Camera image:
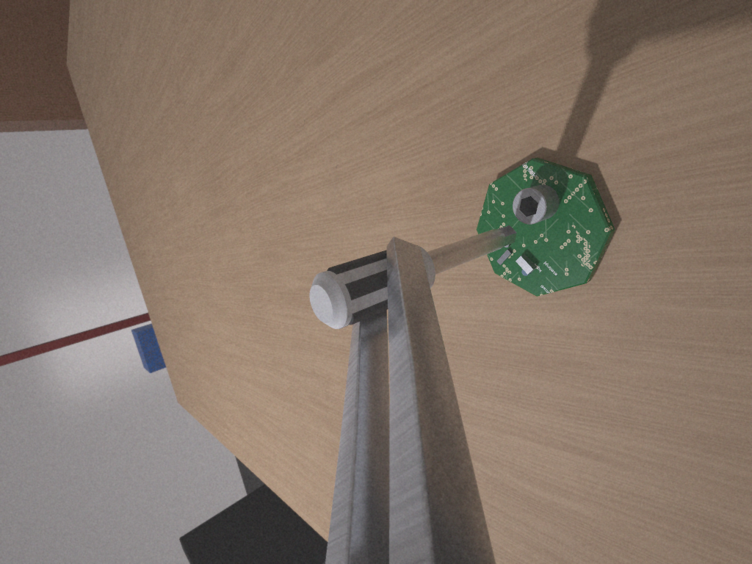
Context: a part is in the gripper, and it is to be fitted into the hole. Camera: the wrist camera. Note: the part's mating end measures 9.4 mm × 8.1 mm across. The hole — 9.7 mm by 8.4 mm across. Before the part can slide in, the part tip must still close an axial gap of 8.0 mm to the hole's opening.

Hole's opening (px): (528, 206)
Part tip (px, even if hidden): (508, 234)
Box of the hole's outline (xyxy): [519, 196, 538, 216]
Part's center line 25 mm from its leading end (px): (476, 246)
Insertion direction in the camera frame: [0.75, -0.27, 0.61]
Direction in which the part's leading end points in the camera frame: [0.75, -0.27, 0.61]
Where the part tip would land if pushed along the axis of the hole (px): (517, 231)
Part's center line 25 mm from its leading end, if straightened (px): (476, 246)
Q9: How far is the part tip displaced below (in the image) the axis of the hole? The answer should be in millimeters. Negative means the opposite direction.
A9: 9
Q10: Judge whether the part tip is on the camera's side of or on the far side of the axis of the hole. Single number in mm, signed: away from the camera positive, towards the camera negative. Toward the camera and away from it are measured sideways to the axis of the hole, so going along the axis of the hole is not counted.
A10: 9
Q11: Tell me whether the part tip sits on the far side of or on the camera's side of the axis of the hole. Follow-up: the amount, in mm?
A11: 9 mm to the far side
